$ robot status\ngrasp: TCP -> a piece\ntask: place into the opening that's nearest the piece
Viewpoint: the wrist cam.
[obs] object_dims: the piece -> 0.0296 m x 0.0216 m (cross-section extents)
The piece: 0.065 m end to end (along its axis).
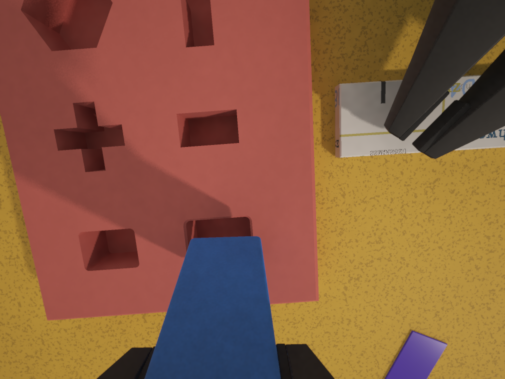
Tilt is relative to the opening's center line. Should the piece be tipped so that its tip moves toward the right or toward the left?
Its tip should move toward the right.
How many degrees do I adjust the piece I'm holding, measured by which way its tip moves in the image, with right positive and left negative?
5°
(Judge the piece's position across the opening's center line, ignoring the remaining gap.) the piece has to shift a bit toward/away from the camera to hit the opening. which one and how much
toward, 2.3 mm
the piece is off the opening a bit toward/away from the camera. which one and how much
away, 2.3 mm
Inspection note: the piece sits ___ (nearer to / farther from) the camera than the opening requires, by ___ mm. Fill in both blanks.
Farther from, 2.3 mm
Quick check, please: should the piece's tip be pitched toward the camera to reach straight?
No
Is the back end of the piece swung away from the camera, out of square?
Yes
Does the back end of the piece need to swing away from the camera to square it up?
No
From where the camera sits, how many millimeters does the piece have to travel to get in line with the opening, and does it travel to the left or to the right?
5.0 mm, to the left
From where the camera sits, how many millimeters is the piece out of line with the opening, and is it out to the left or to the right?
5.0 mm, to the right
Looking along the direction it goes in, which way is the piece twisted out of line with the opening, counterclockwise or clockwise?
It's twisted 3° clockwise out of line.
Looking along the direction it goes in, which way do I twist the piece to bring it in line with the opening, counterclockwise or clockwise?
Twist it 3° counterclockwise.
